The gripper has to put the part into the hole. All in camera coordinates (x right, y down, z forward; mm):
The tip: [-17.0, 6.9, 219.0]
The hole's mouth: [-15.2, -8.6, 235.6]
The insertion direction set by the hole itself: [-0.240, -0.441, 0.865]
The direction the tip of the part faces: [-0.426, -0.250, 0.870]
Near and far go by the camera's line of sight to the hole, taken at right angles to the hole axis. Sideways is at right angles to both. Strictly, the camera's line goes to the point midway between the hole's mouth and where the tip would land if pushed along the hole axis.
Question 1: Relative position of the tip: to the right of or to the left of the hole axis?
Left

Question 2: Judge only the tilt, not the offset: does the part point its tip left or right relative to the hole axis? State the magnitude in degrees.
14° left

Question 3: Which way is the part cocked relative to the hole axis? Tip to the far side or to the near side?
Far side

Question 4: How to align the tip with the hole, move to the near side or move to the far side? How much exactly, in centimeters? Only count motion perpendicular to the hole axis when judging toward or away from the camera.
0.38 cm to the near side
